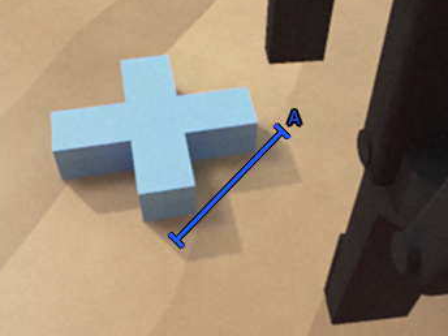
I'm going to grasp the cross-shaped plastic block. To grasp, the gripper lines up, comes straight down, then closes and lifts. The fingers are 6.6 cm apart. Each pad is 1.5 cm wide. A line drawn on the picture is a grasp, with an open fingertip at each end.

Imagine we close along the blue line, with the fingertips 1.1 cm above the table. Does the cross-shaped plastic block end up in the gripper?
No
